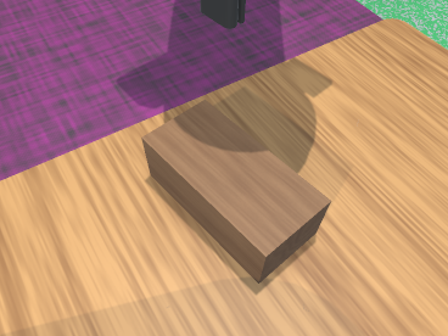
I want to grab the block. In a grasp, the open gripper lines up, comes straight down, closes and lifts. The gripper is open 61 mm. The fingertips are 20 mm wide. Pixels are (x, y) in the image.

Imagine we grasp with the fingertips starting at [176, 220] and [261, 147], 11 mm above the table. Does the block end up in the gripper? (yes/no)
yes
